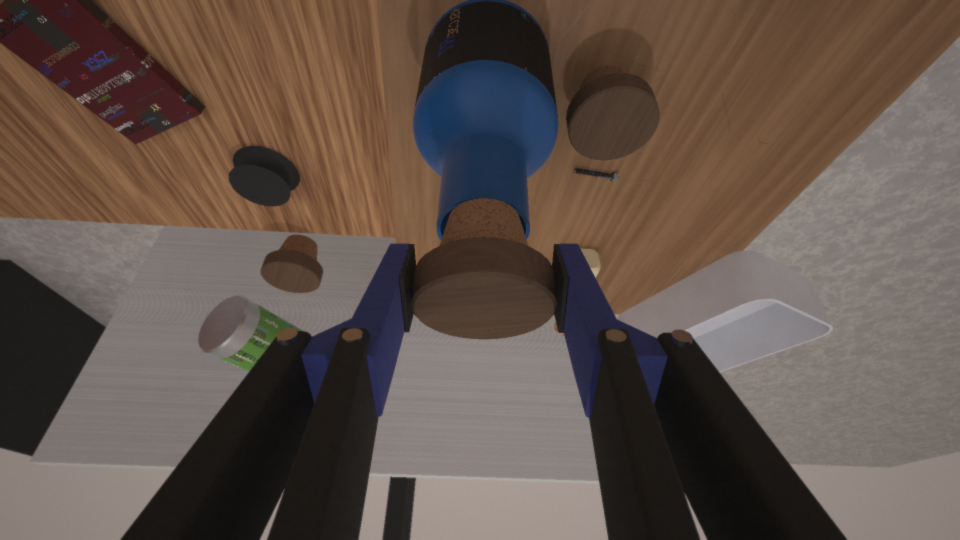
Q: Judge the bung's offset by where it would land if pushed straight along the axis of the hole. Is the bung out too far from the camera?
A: No

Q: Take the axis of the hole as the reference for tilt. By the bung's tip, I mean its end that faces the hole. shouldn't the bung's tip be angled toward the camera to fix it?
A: no

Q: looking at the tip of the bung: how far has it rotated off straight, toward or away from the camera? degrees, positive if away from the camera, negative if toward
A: -2.6°

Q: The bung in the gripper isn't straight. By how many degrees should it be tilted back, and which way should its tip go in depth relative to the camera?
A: 2.6°, tip away from the camera
